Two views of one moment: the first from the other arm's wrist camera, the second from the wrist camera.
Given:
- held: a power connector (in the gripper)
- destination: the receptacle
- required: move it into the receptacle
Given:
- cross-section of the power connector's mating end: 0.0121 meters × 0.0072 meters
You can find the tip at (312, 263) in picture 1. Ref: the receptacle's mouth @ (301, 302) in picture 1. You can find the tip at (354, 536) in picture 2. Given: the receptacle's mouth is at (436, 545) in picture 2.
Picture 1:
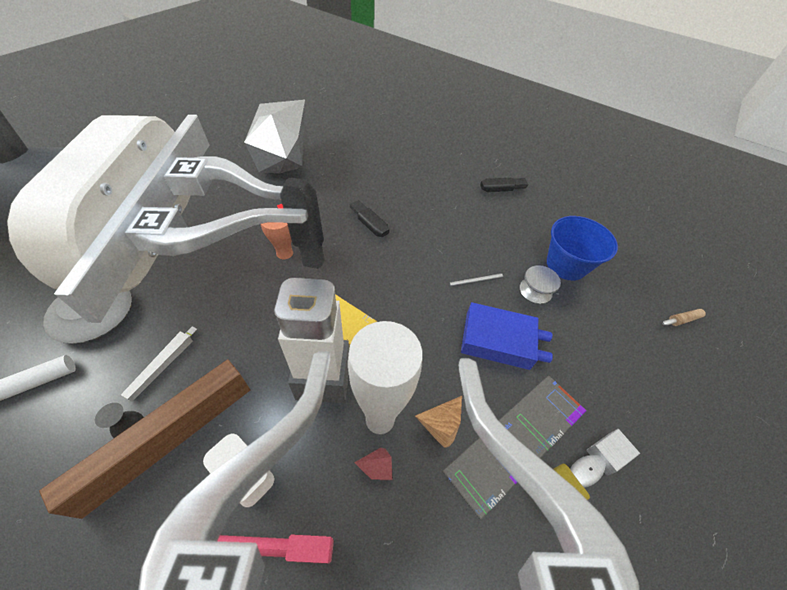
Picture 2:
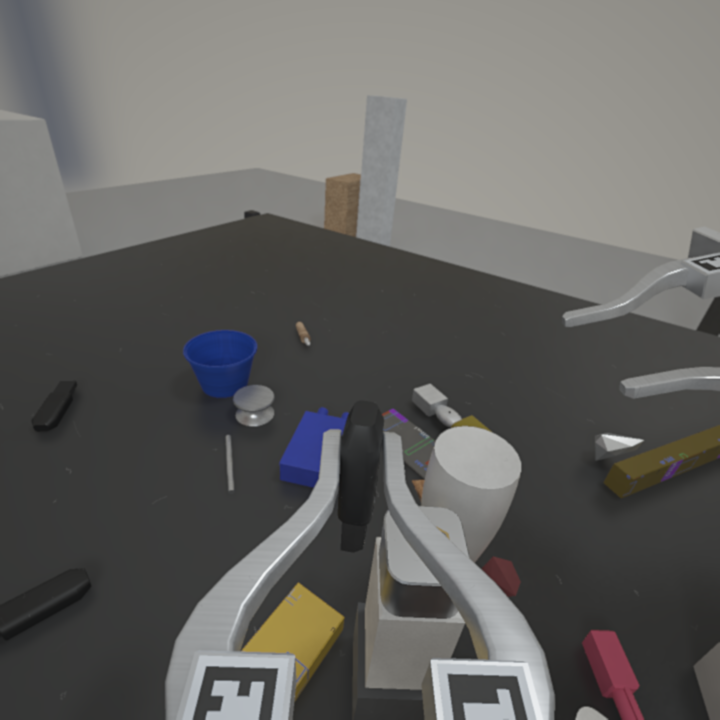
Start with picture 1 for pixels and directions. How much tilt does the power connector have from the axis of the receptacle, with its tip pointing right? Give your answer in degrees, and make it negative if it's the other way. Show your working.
Tip at (312, 263)
50 mm back along its center line: (297, 191)
If it were straight, that would be at (300, 193)
The difference has a component of 2.0 px left
At about 2.16 px/mm, that's 2.0 / 2.16 = 0.9 mm
Its top leans asin(0.9 / 50) = 1° that way, so its tip points right
So: 1
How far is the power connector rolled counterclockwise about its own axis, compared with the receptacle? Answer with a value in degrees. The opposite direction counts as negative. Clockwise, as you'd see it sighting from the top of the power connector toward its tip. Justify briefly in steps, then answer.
Across its tip, its midline runs from (302, 261) to (322, 265)
Matched to the receptacle, that would run from (302, 262) to (323, 263)
So it's rolled about 9° clockwise
So: -9
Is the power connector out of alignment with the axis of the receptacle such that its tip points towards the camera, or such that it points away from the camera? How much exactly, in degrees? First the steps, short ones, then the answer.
If it were straight, the power connector would be seen about 42° from end-on
It's seen about 44° from end-on
Its top leans 44 - 42 = 2° away from the camera, so its tip points towards the camera
So: towards, 2°
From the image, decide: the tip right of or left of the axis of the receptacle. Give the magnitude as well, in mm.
right, 10.3 mm
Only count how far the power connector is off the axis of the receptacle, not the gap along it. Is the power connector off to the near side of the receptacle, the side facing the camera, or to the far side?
far
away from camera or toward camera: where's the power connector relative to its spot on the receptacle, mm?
away from camera, 25.9 mm
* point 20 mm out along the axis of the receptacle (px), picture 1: (295, 279)
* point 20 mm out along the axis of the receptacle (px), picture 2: (447, 506)
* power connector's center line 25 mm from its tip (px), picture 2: (358, 487)
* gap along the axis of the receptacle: 0.6 mm
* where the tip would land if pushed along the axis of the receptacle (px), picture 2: (354, 537)
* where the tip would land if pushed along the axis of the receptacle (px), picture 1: (312, 264)
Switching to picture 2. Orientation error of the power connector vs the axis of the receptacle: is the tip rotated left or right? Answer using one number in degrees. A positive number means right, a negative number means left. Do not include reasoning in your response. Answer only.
1
